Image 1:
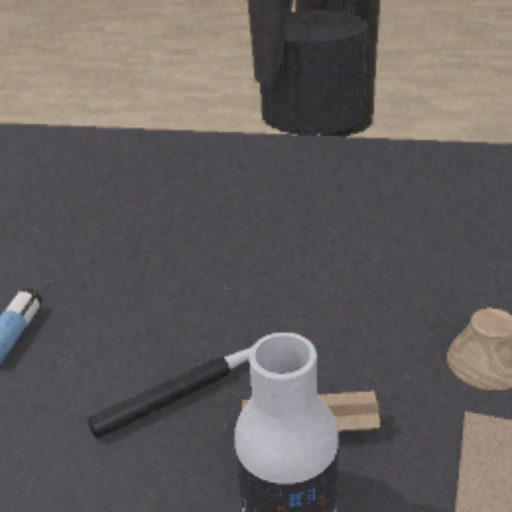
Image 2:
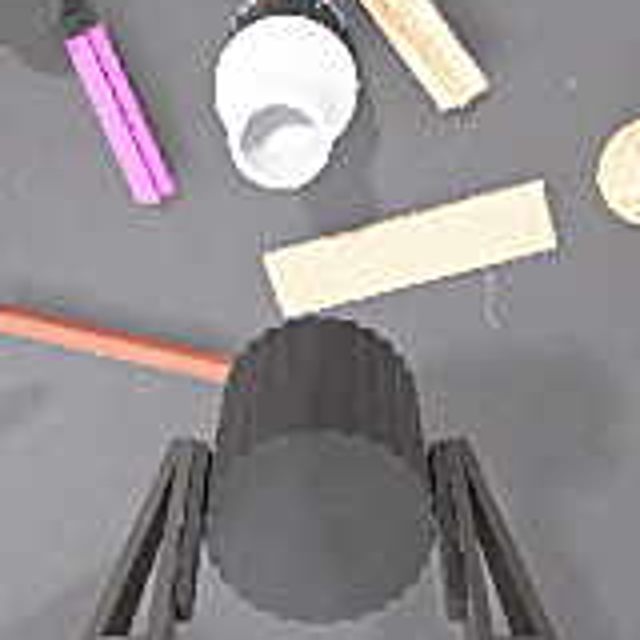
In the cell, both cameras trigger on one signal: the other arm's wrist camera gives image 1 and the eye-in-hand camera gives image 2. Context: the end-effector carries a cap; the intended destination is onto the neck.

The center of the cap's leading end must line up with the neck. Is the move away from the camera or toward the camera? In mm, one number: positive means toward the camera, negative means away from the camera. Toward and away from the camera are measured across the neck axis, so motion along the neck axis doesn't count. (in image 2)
6.6
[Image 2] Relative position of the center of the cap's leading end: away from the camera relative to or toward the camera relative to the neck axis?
Away
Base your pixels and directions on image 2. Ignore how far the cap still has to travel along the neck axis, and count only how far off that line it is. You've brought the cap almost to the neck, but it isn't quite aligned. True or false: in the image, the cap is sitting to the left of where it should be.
False
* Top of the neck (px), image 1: (282, 354)
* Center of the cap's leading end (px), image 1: (312, 113)
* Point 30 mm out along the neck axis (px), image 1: (279, 284)
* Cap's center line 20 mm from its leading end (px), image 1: (312, 41)
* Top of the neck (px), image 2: (280, 142)
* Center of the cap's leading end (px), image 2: (319, 402)
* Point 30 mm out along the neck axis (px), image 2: (273, 196)
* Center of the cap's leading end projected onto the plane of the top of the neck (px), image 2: (319, 170)
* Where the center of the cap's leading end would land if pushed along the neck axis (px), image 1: (314, 345)
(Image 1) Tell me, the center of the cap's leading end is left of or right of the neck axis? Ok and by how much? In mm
Right, 11.0 mm
